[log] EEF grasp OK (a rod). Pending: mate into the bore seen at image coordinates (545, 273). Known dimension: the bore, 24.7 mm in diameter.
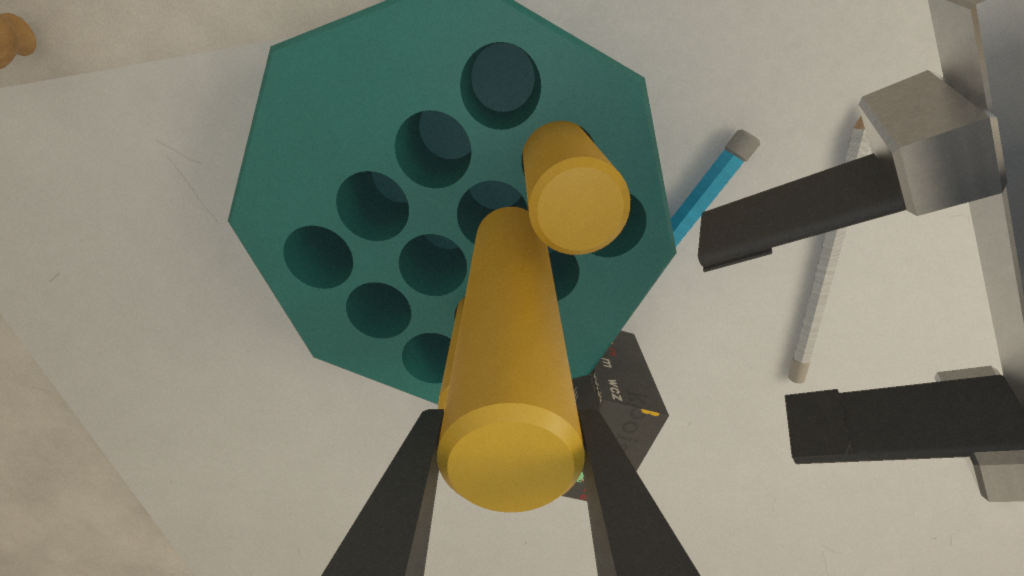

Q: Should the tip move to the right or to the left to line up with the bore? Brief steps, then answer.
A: Tip at (510, 238), bore at (545, 273)
Gap along the axis ≈ 4.9 mm
Pushed straight in, it lands at (510, 233)
Its miss has a component of 31.1 px to the left
Scale that way ≈ 2.81 px/mm
Offset = 31.1 / 2.81 = 11.1 mm
=> right

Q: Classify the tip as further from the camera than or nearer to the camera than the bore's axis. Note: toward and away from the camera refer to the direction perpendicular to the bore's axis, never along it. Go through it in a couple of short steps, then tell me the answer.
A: Tip at (510, 238), bore at (545, 273)
Gap along the axis ≈ 4.9 mm
Pushed straight in, it lands at (510, 233)
Its miss has a component of 43.7 px nearer to the camera
Scale that way ≈ 2.59 px/mm
Offset = 43.7 / 2.59 = 16.9 mm
=> nearer

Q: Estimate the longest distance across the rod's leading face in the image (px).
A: 57 px

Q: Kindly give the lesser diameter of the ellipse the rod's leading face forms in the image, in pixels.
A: 53 px

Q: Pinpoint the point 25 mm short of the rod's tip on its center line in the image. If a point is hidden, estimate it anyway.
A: (510, 269)

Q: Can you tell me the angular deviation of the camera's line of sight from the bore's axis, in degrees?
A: 26°

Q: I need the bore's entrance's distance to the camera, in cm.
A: 17.2 cm

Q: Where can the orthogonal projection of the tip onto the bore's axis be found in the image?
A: (546, 279)
